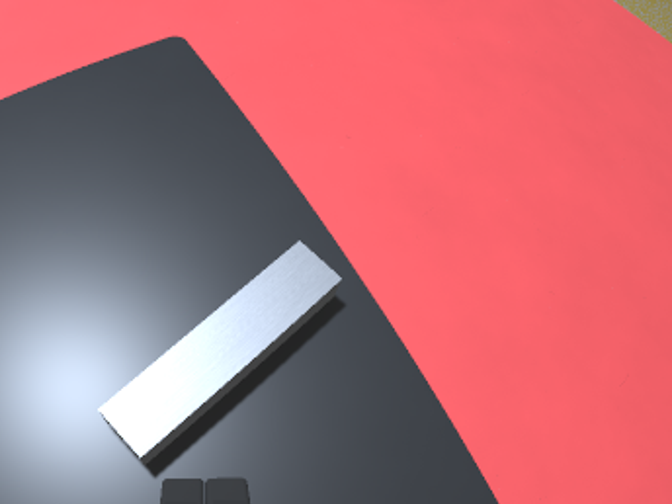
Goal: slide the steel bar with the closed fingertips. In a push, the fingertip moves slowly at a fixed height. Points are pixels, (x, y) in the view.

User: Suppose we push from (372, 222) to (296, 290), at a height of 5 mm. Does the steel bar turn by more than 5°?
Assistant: No
